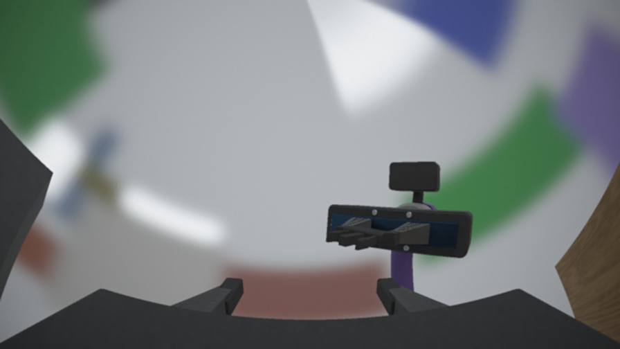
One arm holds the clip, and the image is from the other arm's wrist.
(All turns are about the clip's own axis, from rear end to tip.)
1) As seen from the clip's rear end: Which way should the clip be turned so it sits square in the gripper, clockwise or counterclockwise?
Clockwise
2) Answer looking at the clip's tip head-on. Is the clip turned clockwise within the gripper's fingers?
Yes
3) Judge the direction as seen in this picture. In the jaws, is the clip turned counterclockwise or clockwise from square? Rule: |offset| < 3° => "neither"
Clockwise
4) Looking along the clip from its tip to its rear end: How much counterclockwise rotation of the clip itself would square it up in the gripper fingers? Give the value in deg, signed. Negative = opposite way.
5
